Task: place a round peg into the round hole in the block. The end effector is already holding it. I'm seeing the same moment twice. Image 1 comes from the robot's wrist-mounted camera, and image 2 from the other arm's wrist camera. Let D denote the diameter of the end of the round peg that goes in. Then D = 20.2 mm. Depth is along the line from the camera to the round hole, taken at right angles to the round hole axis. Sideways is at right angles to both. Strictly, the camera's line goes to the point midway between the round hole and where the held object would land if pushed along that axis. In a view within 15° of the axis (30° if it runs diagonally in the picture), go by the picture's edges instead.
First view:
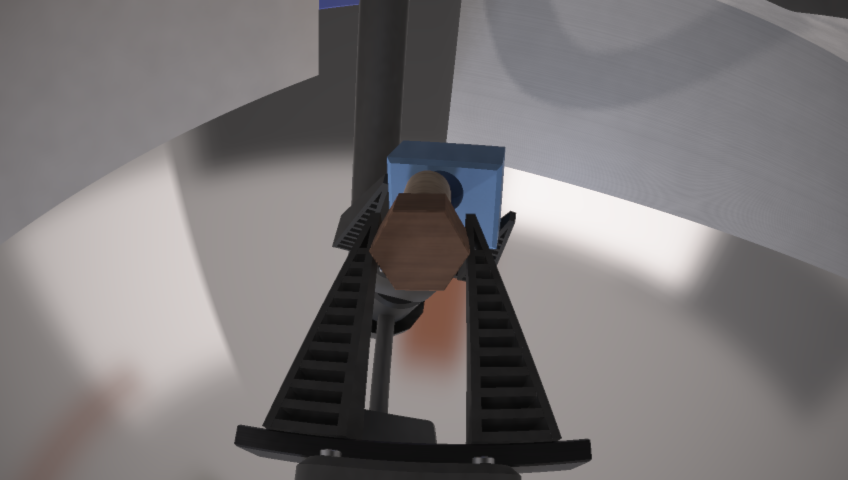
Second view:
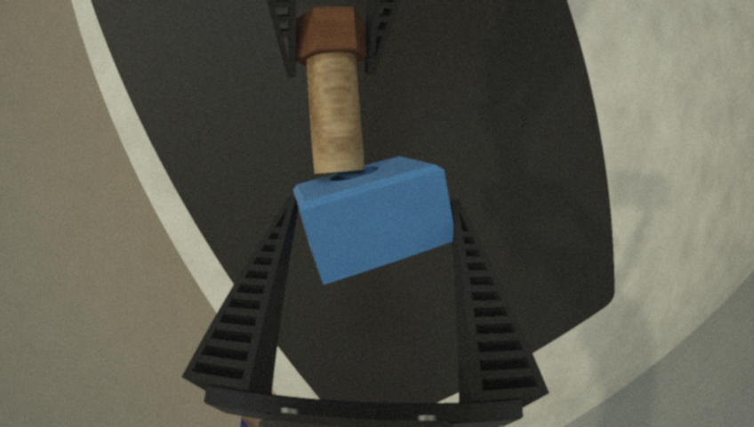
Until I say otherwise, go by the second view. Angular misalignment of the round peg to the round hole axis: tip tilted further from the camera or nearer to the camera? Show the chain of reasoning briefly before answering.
If it were straight, the round peg would be seen about 81° from end-on
It's seen about 90° from end-on
Its back end leans 90 - 81 = 9° further from the camera, so its tip points nearer to the camera
Final answer: nearer

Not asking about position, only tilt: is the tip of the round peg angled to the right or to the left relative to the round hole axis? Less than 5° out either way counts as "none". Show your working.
Tip at x=339, y=171
50 mm back along its center line: x=330, y=51
If it were straight, that would be at x=310, y=49
The difference has a component of 19.9 px to the right
At about 2.51 px/mm, that's 19.9 / 2.51 = 7.9 mm
Its back end leans asin(7.9 / 50) = 9° that way, so its tip points to the left
Final answer: left

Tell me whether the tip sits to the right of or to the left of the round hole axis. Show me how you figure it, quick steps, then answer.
Tip at x=339, y=171, round hole at x=354, y=173
Gap along the axis ≈ 2.3 mm
Pushed straight in, it lands at x=340, y=177
Its miss has a component of 13.6 px to the left
Scale that way ≈ 2.49 px/mm
Offset = 13.6 / 2.49 = 5.5 mm
Final answer: left

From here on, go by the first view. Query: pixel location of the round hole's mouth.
x=440, y=192

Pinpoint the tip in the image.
x=427, y=192

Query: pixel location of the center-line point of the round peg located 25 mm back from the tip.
x=425, y=210

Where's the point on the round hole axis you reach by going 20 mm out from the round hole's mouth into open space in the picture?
x=431, y=211

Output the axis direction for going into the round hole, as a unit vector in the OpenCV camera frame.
[0.23, -0.48, 0.85]

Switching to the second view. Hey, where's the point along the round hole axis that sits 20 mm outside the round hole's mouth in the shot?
x=342, y=125

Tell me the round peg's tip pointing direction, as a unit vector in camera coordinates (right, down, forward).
[0.08, 0.99, 0.13]

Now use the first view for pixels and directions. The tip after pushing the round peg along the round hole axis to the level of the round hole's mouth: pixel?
x=428, y=190

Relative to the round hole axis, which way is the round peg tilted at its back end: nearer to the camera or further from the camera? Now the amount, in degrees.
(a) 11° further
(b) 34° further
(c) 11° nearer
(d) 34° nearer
c

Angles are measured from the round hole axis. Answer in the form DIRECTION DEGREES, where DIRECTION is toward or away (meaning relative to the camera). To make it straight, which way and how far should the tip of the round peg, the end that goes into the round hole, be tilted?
toward 11
